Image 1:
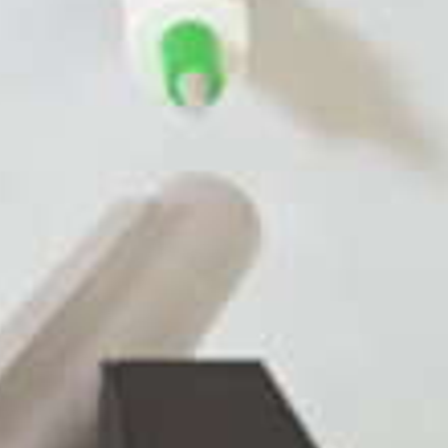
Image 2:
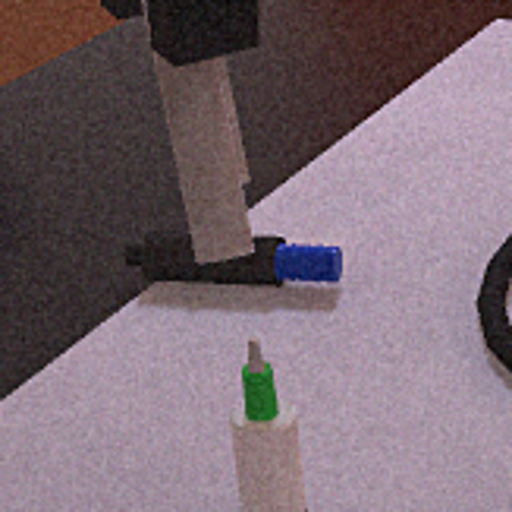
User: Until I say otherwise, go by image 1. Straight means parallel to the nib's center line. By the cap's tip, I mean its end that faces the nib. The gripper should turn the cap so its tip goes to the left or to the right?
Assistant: So the tip goes to the left.
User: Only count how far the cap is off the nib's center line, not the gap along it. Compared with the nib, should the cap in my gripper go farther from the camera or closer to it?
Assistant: It should go closer to the camera.
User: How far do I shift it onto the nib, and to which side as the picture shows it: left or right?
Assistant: 0.9 mm to the right
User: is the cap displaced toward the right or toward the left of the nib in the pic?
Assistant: toward the left
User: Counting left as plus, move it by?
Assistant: -0.9 mm
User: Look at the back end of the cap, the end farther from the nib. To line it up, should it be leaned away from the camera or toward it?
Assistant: Away
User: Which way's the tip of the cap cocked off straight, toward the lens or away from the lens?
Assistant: Away
